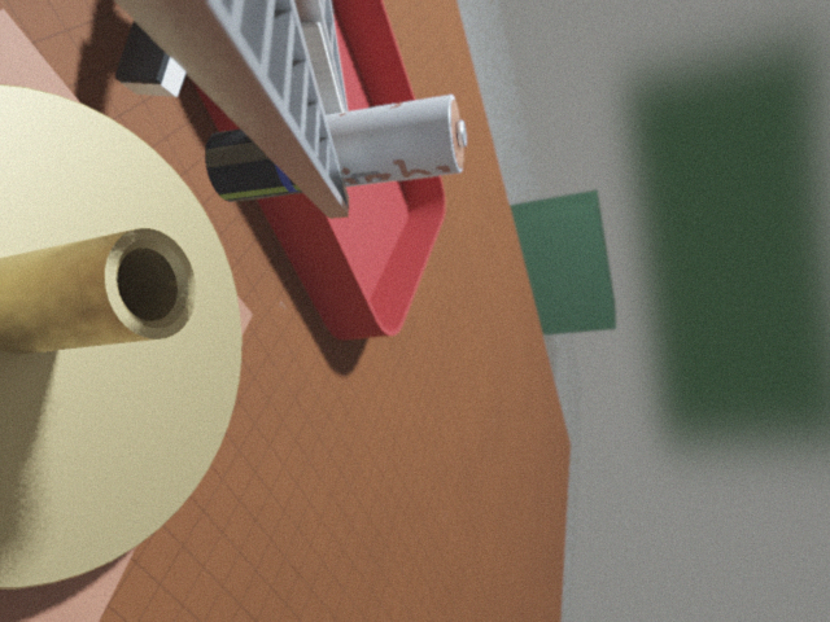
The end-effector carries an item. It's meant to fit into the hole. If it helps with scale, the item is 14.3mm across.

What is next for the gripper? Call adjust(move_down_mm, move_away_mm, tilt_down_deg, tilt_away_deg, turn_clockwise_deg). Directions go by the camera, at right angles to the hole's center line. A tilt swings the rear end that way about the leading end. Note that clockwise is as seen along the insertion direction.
adjust(20.4, -12.7, -4, -8, 0)

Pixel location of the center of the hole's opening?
x=154, y=283

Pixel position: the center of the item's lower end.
x=223, y=167

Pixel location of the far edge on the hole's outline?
x=181, y=275

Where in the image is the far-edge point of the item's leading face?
x=240, y=166

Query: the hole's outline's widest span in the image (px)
75

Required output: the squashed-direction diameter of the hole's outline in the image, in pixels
58

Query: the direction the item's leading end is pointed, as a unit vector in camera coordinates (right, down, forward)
[-0.97, 0.07, 0.24]

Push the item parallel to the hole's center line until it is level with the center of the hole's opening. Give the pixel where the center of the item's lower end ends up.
x=170, y=181
